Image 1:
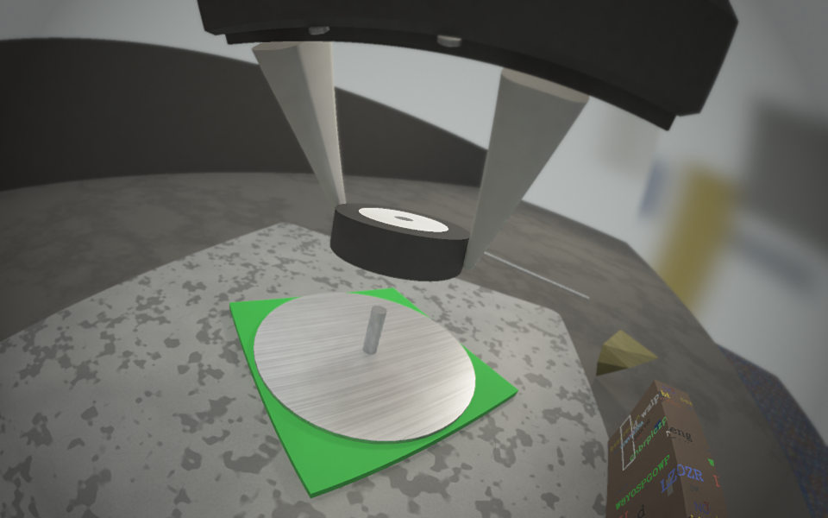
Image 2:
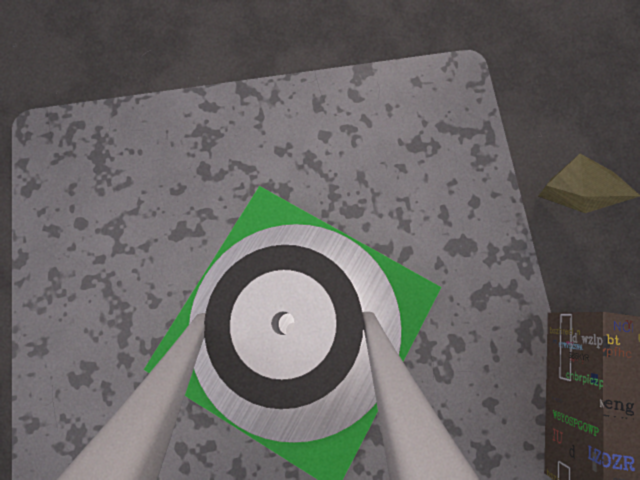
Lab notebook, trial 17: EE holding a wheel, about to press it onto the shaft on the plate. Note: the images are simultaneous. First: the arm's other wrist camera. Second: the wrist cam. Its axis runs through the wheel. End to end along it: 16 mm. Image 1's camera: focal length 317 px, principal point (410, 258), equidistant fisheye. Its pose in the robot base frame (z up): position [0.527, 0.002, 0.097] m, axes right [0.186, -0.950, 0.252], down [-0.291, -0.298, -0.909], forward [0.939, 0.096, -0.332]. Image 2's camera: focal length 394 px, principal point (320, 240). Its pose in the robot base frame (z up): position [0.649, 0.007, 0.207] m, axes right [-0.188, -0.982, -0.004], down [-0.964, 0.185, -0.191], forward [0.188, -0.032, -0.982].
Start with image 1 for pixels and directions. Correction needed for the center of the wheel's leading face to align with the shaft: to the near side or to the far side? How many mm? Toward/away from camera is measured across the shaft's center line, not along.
3 mm to the near side

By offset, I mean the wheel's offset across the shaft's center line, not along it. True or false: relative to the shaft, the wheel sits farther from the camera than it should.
True

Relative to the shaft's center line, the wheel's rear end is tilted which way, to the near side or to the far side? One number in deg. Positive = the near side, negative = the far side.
-3

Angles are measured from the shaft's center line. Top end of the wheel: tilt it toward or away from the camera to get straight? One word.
toward

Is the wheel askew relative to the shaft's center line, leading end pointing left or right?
Right
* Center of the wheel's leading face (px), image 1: (396, 255)
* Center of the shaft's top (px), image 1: (379, 309)
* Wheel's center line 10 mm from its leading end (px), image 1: (401, 232)
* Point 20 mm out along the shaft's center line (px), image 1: (389, 268)
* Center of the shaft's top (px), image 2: (293, 330)
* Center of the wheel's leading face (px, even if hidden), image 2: (289, 324)
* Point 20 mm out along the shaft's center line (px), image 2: (289, 332)
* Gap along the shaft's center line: 25 mm
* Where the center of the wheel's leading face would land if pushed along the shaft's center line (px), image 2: (293, 322)
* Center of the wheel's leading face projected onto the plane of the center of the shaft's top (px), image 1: (382, 306)
